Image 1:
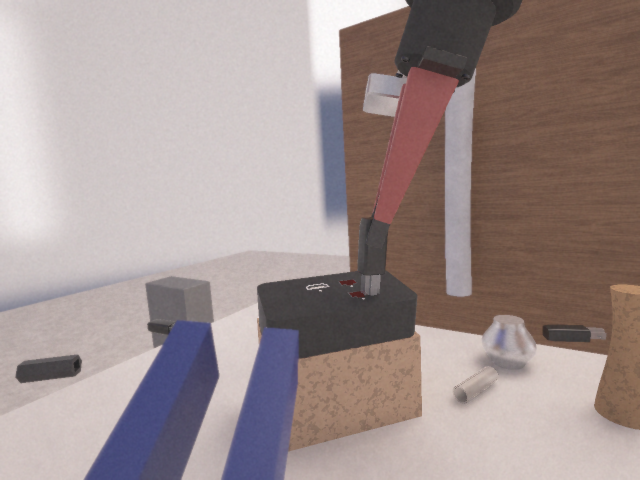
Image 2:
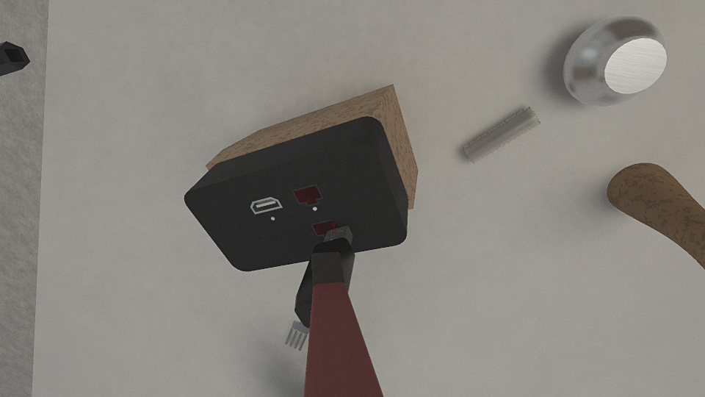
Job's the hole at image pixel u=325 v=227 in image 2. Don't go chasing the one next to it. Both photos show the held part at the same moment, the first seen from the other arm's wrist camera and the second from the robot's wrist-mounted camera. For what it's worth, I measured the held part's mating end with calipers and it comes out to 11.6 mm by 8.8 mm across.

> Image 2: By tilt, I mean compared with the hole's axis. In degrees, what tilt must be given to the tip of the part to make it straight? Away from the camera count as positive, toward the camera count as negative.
-6°
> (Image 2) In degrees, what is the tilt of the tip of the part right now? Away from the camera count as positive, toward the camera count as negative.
+6°
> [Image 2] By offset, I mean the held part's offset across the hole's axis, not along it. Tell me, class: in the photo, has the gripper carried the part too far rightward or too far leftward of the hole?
It has carried it too far rightward.
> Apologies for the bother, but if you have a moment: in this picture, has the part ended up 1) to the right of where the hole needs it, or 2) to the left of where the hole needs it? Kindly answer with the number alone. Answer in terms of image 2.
1
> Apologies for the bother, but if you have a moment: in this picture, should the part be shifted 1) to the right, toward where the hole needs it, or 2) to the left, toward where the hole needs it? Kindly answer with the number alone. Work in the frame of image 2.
2
